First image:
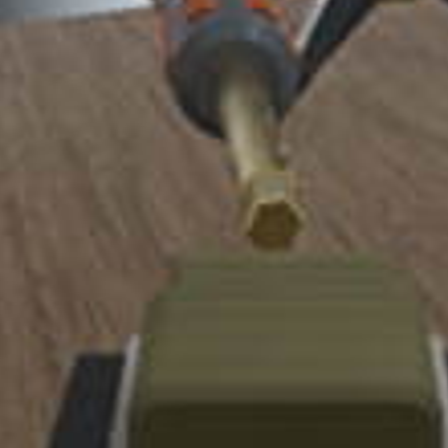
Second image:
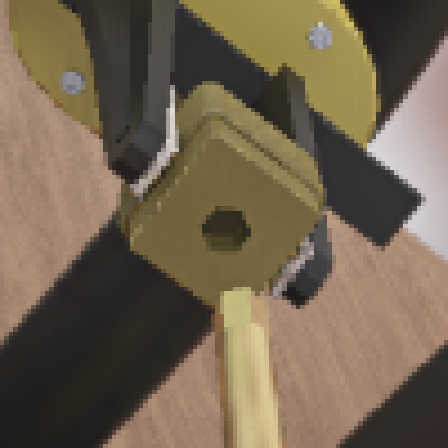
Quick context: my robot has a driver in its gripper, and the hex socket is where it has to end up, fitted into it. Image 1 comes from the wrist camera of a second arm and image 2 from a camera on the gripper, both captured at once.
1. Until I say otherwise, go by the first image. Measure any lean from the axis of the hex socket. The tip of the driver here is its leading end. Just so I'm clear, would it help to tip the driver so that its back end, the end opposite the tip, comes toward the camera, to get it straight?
Yes
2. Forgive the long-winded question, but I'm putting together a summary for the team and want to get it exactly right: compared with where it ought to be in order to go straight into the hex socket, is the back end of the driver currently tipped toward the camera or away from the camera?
Away
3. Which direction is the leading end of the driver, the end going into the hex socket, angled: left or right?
right
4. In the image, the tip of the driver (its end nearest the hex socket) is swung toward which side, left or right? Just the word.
right
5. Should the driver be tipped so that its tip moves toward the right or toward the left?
Its tip should move toward the left.
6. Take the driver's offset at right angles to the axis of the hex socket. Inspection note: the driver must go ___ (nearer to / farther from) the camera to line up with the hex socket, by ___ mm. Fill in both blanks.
Nearer to, 1 mm
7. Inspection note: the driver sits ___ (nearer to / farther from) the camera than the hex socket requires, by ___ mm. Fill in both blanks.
Farther from, 1 mm
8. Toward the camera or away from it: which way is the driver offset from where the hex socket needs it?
Away
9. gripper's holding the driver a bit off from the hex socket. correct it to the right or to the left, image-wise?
to the right
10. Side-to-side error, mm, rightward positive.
-1 mm
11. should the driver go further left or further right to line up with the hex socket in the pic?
further right
